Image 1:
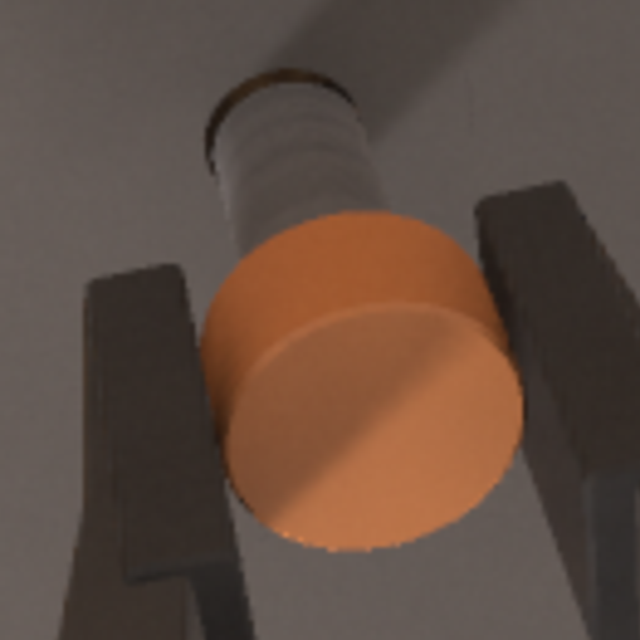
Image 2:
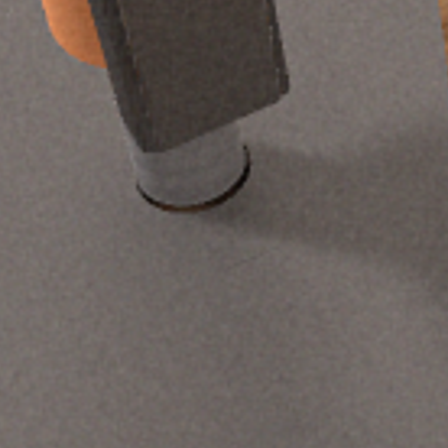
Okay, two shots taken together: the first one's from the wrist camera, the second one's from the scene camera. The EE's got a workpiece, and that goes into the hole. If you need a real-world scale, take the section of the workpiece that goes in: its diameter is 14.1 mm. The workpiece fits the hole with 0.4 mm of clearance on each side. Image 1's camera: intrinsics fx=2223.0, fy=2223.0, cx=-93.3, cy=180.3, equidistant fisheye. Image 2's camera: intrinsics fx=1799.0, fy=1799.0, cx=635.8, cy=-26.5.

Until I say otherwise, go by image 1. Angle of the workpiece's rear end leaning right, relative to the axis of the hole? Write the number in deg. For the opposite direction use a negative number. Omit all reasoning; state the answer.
0
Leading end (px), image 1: (289, 149)
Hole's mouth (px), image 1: (283, 139)
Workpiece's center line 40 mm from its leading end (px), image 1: (370, 414)
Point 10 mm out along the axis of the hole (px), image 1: (300, 196)
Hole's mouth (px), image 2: (193, 169)
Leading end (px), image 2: (190, 164)
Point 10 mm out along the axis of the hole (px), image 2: (181, 117)
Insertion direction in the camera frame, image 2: [-0.01, 0.74, 0.67]
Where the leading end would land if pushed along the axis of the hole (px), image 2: (192, 171)
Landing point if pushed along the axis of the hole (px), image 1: (286, 141)
